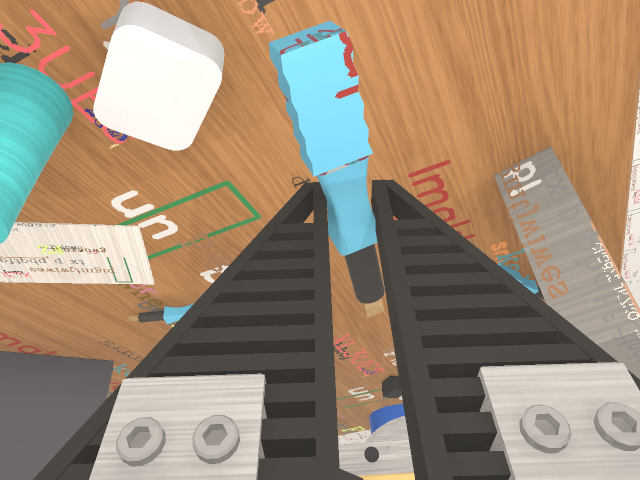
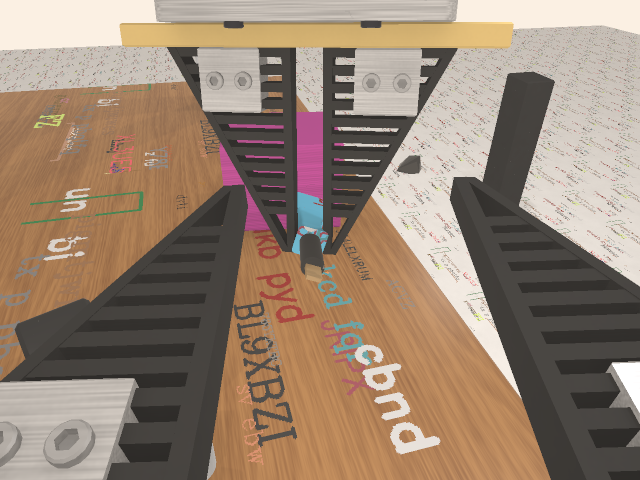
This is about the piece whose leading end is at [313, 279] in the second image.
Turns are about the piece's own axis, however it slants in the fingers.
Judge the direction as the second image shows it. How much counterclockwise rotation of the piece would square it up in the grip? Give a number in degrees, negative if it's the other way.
18
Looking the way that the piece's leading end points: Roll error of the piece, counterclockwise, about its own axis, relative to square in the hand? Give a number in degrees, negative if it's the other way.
18
